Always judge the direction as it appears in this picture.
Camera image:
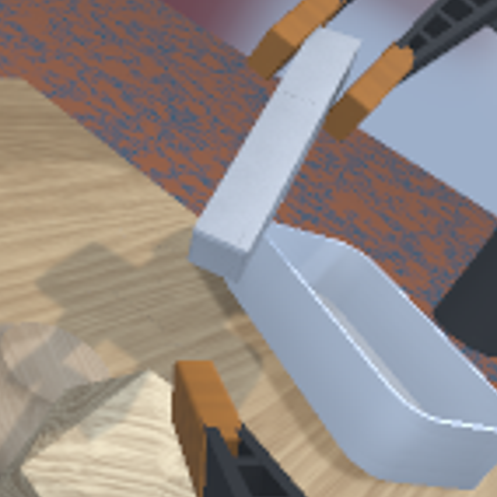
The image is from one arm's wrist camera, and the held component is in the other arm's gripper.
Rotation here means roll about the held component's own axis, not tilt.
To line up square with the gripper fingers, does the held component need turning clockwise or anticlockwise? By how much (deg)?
16.8 degrees clockwise
